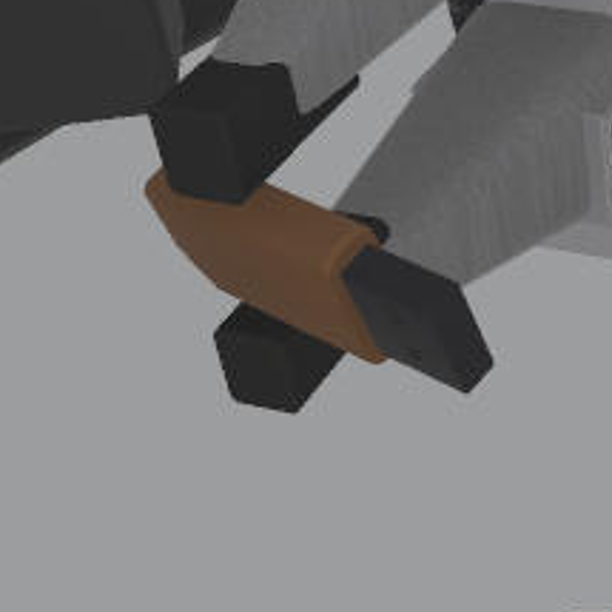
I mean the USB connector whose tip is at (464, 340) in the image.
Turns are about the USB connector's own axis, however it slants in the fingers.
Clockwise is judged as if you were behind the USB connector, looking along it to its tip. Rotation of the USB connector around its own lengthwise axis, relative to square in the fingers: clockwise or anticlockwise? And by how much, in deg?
14.6° clockwise

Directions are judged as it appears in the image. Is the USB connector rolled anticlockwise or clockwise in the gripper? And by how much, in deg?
14.6° anticlockwise
